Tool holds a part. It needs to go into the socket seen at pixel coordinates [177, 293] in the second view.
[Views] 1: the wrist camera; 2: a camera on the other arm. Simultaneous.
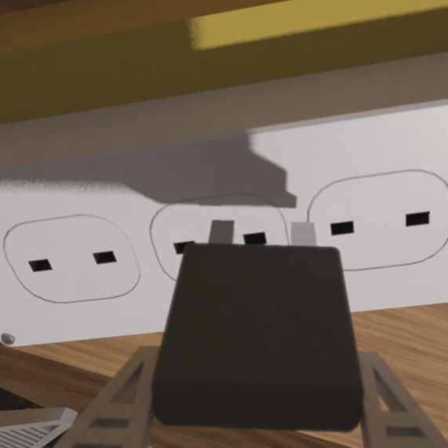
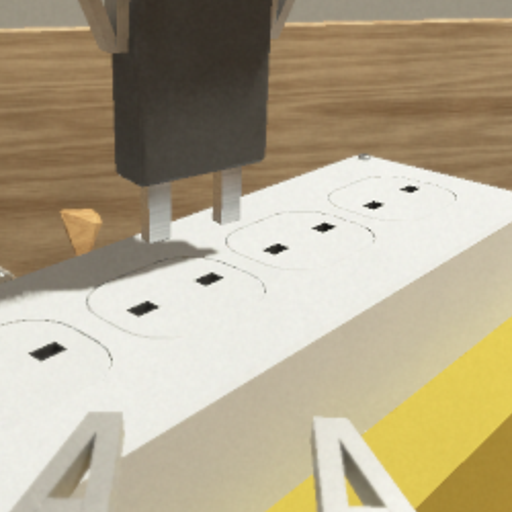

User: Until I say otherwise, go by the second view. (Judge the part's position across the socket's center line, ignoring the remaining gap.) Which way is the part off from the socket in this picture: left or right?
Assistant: right
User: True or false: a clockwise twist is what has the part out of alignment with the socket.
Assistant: True
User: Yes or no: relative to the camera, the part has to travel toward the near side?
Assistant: Yes
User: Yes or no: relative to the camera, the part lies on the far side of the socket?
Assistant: Yes
